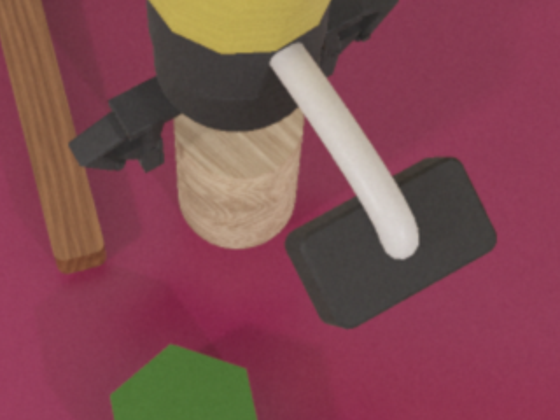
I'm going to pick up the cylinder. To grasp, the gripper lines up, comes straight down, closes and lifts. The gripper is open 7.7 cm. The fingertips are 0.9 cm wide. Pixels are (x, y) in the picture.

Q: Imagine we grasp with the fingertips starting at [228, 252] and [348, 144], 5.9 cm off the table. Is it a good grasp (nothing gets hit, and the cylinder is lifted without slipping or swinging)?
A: No.
